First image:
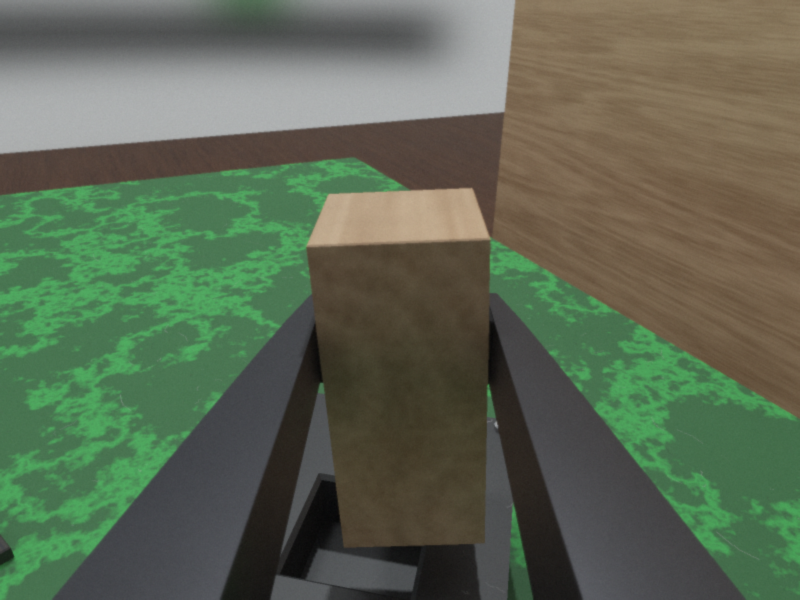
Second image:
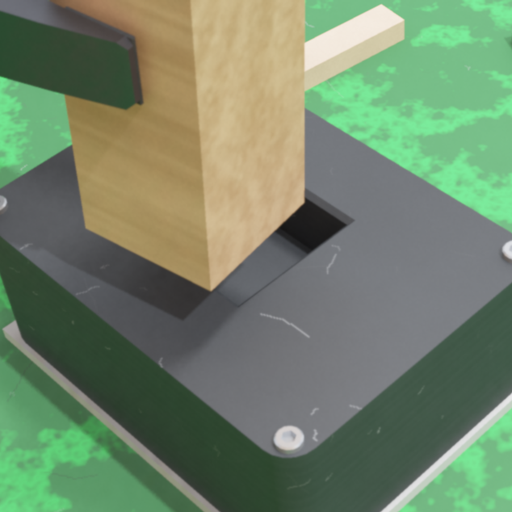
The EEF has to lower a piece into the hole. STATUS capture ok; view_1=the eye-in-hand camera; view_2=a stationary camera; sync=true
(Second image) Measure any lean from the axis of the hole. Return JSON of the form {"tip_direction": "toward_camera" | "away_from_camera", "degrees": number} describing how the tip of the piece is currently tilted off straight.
{"tip_direction": "toward_camera", "degrees": 2}
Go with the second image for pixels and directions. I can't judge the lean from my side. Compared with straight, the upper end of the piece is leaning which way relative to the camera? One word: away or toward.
away
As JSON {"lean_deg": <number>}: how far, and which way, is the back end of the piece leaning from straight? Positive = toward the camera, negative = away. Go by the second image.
{"lean_deg": -2}
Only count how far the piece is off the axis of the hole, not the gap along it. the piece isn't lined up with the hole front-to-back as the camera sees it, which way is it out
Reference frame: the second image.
forward, toward the camera
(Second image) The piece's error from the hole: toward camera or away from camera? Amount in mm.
Toward camera, 11 mm.
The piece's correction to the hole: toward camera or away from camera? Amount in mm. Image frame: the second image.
Away from camera, 11 mm.
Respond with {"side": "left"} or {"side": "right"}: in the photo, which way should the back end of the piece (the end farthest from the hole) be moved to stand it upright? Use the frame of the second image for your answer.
{"side": "left"}
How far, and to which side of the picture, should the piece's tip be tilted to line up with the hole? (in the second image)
4° to the right
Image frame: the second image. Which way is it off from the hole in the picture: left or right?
Left
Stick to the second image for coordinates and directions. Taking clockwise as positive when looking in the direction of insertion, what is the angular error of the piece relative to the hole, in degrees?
-11°
